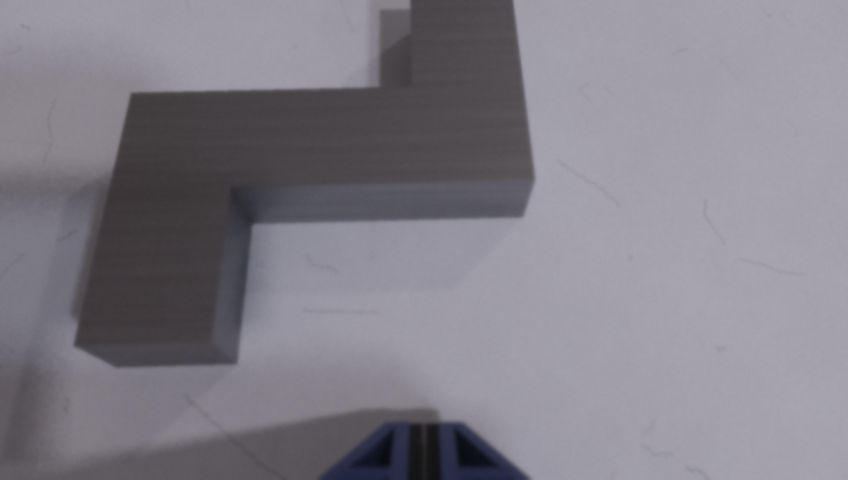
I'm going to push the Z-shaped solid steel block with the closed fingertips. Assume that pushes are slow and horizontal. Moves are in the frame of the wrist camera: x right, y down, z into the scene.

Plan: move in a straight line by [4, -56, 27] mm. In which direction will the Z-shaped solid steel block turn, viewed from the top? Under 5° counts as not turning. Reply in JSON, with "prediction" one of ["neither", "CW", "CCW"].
{"prediction": "CCW"}

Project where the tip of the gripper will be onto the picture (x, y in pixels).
[443, 138]
